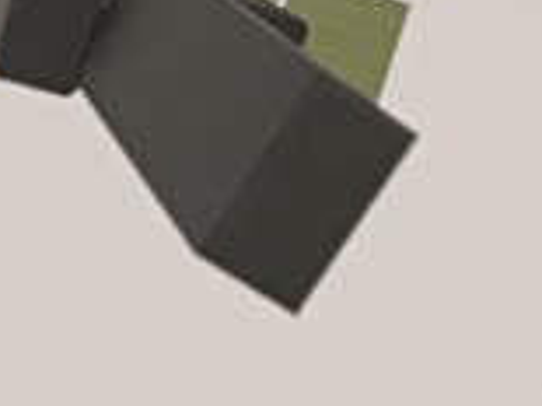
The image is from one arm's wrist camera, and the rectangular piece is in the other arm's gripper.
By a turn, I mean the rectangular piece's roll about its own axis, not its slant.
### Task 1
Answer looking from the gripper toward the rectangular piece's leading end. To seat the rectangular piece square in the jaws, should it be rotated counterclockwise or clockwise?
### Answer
Clockwise

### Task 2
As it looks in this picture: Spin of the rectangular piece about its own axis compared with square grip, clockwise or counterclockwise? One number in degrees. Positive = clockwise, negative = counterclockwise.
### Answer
+16

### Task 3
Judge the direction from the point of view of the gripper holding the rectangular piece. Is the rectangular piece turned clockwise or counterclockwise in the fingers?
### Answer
Counterclockwise

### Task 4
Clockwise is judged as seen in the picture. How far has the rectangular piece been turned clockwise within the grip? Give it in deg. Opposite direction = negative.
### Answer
+16
